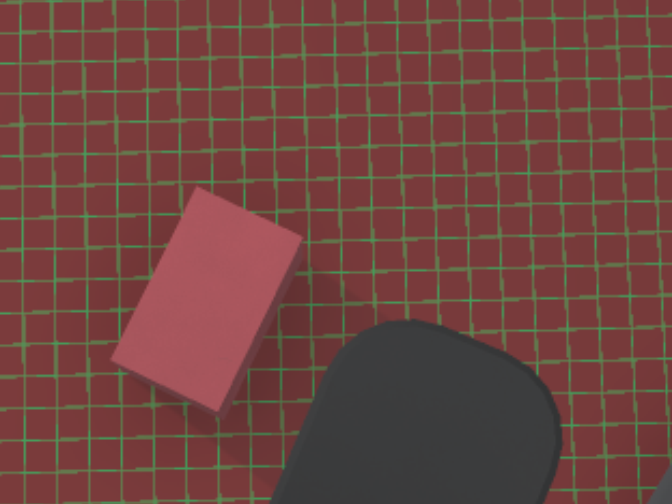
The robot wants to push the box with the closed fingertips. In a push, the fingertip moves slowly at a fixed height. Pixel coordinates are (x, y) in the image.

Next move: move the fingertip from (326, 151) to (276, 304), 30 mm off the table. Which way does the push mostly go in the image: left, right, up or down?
down

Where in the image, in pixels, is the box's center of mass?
(210, 307)

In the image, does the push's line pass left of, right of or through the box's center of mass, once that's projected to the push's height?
Right of it

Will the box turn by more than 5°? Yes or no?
Yes
